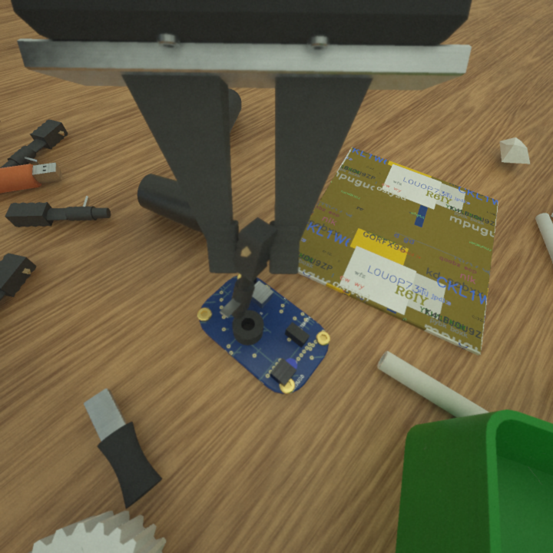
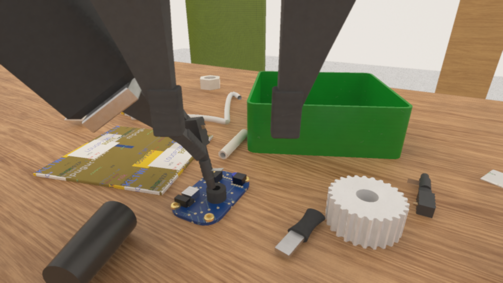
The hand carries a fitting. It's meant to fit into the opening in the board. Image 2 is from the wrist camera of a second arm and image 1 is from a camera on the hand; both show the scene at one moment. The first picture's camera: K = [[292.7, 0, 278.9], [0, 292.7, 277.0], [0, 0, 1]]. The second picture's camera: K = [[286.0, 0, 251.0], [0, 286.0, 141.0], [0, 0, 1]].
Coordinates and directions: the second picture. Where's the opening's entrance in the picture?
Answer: (216, 187)
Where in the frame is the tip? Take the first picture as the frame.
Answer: (237, 313)
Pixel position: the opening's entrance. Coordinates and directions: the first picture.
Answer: (248, 323)
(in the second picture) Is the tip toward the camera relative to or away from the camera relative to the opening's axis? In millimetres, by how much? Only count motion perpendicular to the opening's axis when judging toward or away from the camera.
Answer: Toward, 5 mm
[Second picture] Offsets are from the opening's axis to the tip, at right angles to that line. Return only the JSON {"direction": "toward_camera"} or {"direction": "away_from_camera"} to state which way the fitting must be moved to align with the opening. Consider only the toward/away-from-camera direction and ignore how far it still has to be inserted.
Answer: {"direction": "away_from_camera"}
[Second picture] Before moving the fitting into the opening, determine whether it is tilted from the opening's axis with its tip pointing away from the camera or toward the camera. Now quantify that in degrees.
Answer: Toward, 9.4°
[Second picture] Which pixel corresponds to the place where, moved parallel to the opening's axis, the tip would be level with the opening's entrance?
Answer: (212, 192)
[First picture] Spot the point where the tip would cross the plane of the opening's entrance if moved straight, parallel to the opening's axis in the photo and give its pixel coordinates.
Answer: (238, 316)
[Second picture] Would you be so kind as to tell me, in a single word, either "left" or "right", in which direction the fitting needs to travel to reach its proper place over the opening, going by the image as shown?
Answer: right
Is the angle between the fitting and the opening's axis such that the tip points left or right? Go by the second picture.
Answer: Right
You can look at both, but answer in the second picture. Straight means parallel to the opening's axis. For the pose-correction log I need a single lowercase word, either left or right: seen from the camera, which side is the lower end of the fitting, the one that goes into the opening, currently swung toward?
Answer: right
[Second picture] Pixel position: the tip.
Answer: (211, 187)
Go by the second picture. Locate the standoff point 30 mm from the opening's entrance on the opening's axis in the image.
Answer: (213, 149)
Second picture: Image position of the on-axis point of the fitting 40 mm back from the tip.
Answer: (196, 131)
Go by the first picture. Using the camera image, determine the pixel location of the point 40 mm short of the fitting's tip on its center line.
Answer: (254, 248)
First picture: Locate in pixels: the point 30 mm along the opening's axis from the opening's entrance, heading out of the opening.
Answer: (247, 291)
